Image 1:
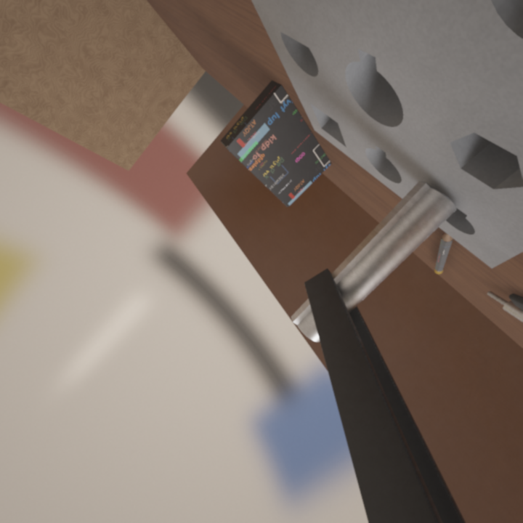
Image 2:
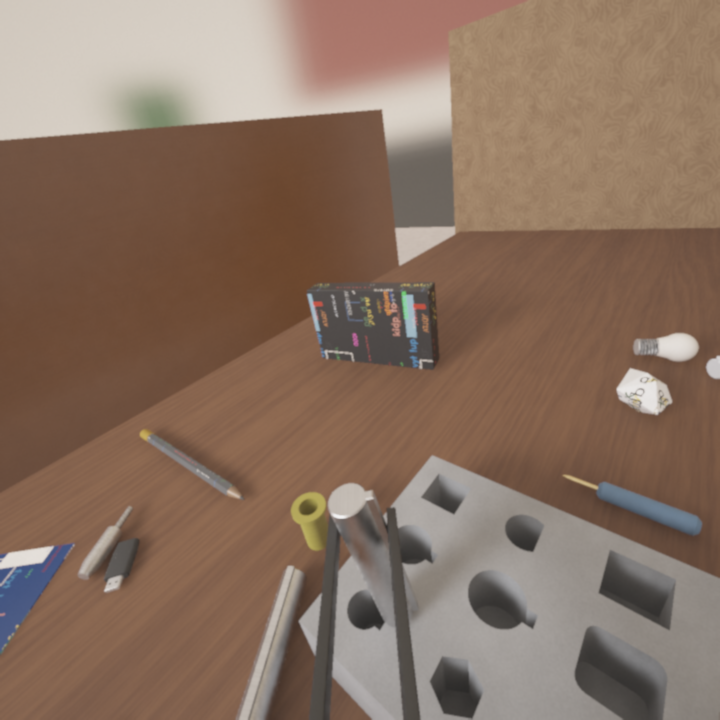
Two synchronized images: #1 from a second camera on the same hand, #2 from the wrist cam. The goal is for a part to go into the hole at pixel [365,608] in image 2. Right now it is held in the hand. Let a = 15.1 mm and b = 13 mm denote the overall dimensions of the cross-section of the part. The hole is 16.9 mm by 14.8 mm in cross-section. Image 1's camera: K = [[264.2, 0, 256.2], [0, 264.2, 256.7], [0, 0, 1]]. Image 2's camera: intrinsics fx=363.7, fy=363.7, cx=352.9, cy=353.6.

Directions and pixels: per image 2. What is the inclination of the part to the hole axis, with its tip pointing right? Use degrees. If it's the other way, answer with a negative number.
7
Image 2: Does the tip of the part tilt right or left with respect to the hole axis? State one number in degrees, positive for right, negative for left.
7
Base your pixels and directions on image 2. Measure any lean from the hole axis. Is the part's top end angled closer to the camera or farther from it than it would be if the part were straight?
It's angled farther from the camera.
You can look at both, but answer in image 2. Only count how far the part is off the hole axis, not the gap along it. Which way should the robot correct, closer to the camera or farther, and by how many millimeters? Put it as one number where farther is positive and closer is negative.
+4.3 mm
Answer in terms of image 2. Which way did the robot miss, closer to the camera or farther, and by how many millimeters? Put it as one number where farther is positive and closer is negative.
-4.3 mm
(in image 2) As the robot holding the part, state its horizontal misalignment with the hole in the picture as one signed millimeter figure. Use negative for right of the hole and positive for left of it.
-12.4 mm
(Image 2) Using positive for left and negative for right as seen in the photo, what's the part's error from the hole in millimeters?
-12.4 mm
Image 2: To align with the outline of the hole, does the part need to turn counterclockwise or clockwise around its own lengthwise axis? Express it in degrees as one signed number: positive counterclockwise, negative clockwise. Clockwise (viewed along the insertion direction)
-40
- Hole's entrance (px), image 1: (455, 219)
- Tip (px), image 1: (439, 196)
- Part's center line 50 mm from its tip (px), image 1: (334, 302)
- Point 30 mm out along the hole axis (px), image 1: (385, 275)
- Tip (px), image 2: (397, 609)
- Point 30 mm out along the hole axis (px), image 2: (352, 565)
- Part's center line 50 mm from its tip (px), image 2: (360, 530)
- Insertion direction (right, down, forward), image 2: [0.17, 0.86, 0.48]
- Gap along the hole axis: 1.0 mm
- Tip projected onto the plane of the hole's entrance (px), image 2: (397, 610)
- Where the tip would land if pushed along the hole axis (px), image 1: (441, 194)
